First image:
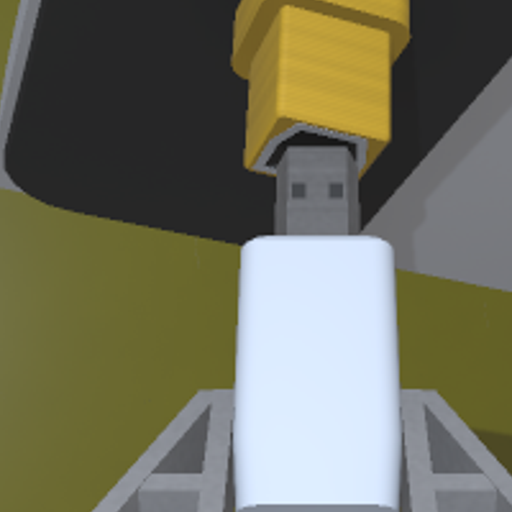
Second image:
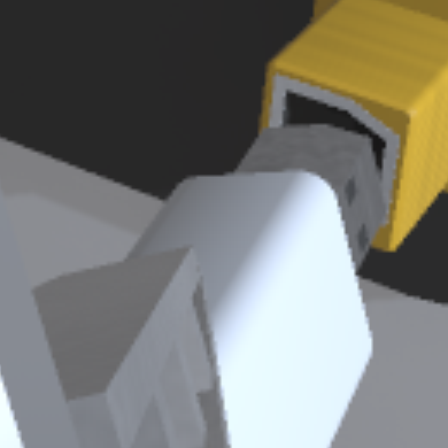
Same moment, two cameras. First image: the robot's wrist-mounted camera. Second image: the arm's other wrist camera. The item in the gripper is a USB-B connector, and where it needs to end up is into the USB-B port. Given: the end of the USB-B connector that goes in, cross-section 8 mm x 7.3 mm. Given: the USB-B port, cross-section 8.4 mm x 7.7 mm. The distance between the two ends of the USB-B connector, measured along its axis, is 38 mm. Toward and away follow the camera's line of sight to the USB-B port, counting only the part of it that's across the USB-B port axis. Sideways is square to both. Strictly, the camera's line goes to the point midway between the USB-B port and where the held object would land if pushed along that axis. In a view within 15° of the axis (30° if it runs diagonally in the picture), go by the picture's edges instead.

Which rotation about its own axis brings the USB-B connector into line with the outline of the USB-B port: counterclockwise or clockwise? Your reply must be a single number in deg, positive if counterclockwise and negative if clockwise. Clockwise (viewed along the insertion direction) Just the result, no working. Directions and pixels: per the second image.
-21
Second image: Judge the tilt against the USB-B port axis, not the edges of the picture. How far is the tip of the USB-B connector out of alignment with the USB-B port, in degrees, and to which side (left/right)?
6 degrees, left
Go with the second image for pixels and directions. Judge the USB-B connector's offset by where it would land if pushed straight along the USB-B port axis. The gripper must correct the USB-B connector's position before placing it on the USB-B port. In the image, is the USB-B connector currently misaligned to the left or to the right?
To the right
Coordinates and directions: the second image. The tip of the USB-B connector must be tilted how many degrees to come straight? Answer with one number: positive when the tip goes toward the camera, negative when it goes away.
+5°
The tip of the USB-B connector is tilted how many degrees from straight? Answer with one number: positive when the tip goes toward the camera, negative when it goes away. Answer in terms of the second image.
-5°
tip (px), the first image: [317, 169]
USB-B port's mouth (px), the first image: [315, 156]
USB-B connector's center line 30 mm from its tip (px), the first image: [317, 441]
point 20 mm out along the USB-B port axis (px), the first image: [309, 338]
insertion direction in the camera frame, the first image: [0.03, -0.90, 0.43]
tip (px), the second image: [328, 175]
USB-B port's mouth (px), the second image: [329, 158]
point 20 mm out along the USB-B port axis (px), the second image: [193, 308]
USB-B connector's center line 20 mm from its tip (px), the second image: [233, 340]
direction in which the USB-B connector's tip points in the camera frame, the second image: [0.35, -0.35, 0.87]
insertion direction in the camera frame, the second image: [0.48, -0.33, 0.81]
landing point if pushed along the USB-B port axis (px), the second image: [340, 161]
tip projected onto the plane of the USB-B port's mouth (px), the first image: [318, 151]
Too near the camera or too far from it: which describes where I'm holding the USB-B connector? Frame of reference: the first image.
Too near the camera.
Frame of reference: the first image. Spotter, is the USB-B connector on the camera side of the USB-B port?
Yes
